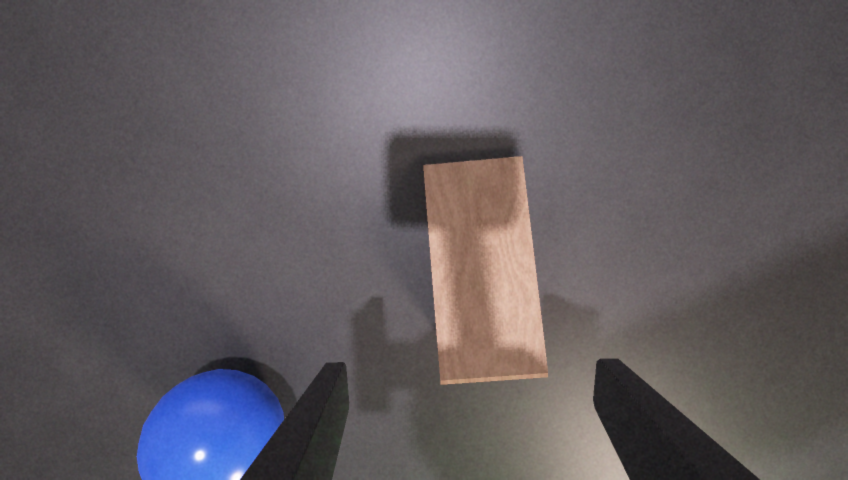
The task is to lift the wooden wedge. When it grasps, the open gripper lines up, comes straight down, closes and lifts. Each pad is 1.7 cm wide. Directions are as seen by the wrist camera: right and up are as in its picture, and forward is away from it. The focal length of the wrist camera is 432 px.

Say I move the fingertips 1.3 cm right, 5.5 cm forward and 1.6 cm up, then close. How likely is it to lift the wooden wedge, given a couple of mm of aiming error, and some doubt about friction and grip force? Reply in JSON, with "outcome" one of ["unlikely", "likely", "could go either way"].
{"outcome": "unlikely"}
